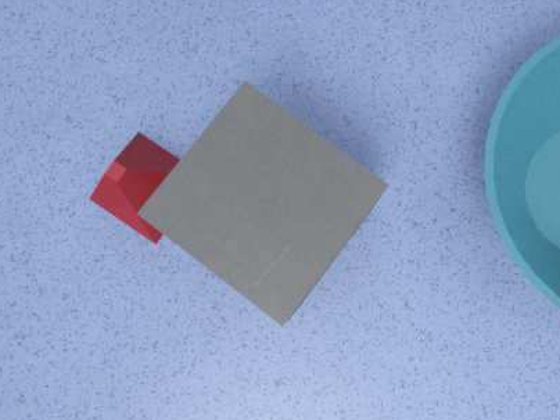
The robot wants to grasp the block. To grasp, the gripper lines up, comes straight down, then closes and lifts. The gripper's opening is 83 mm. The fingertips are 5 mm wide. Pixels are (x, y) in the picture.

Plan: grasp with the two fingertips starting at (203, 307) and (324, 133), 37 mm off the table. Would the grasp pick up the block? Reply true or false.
true
